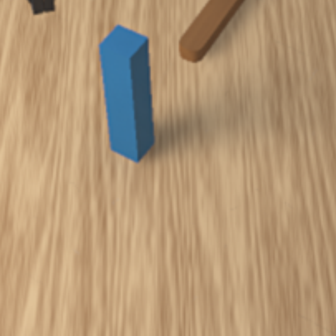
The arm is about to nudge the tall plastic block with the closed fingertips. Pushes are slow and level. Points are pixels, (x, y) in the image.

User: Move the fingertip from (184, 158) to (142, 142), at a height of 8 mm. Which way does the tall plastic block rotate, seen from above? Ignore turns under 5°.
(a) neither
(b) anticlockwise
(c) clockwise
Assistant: a
